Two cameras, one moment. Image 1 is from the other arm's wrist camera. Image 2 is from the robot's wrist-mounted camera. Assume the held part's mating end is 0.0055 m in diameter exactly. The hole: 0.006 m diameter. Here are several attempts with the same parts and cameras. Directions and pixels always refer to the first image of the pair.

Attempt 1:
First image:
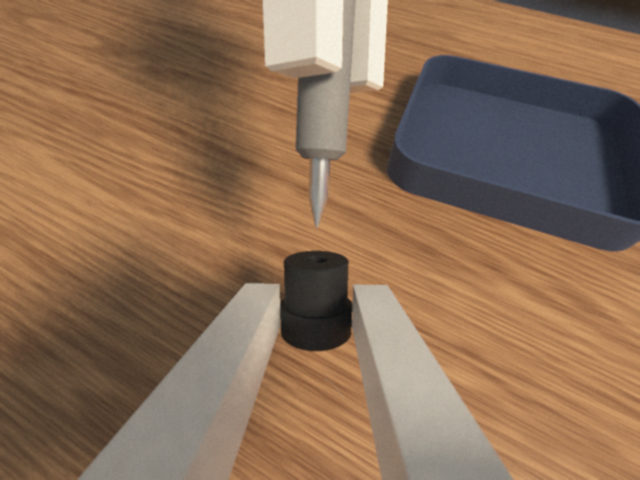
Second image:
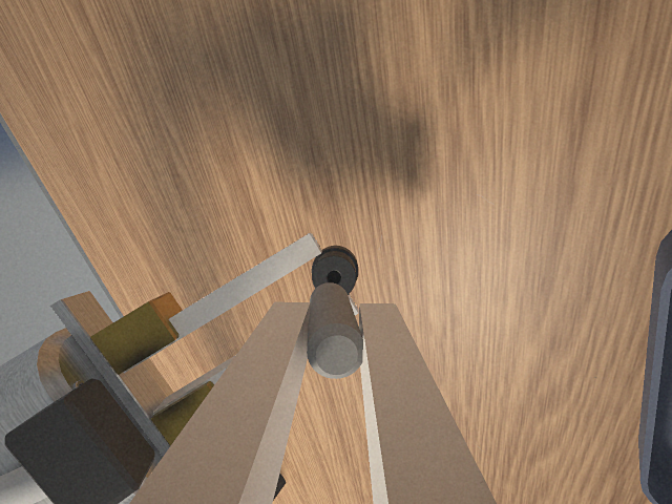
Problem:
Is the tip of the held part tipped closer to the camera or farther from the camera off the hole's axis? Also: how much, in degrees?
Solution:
4° closer
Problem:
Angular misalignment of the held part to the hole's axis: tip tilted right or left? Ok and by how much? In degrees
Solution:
3° left

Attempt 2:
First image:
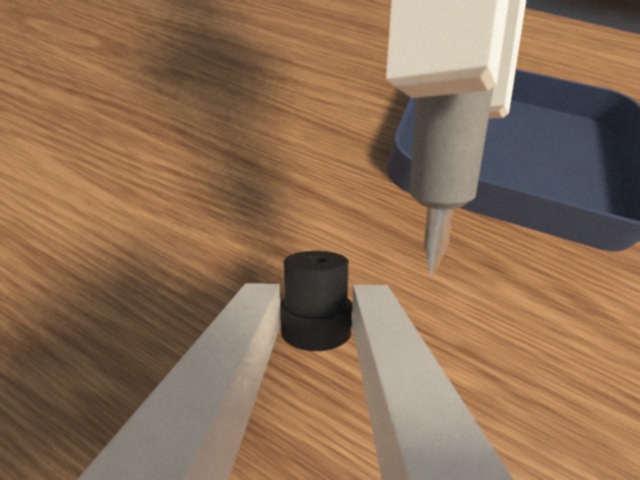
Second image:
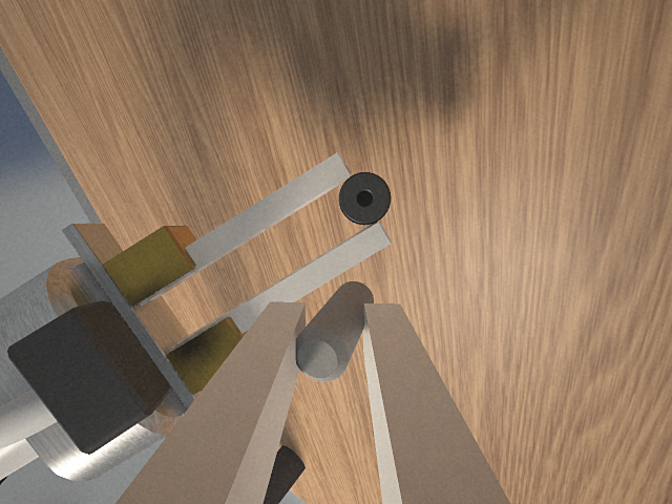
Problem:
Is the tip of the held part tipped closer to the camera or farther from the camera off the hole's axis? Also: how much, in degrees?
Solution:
10° farther
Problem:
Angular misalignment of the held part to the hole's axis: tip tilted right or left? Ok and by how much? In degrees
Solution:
1° right
